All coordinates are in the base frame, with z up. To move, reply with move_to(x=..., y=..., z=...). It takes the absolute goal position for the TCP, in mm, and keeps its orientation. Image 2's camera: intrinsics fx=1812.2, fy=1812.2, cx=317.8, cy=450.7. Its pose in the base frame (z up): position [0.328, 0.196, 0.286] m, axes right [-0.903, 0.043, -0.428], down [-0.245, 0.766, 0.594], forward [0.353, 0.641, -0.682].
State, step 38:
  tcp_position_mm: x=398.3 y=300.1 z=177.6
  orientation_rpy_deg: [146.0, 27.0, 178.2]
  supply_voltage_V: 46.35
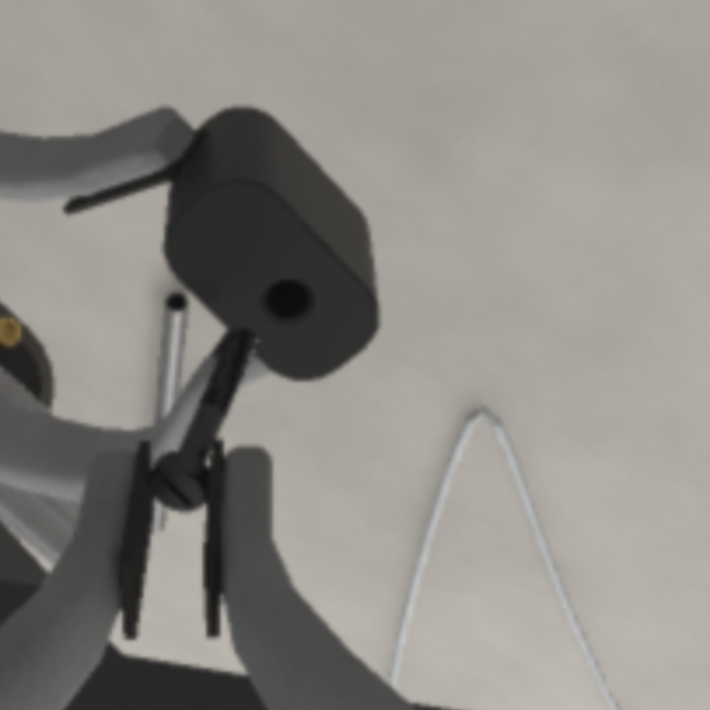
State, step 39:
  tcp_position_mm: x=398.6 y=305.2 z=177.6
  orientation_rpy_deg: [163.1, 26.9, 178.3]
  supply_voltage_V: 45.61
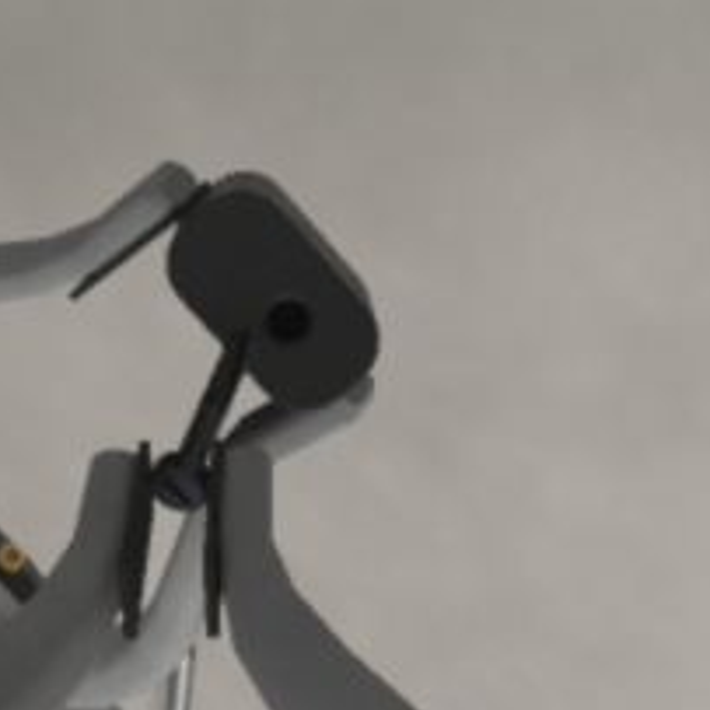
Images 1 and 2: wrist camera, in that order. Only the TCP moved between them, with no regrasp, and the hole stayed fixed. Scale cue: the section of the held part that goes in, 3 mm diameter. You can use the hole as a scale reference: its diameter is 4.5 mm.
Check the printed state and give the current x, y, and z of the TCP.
x=398.6 y=305.2 z=177.6
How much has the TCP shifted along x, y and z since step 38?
x=0.3 y=5.1 z=0.0
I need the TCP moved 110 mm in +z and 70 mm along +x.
move_to(x=468.6, y=305.2, z=287.6)
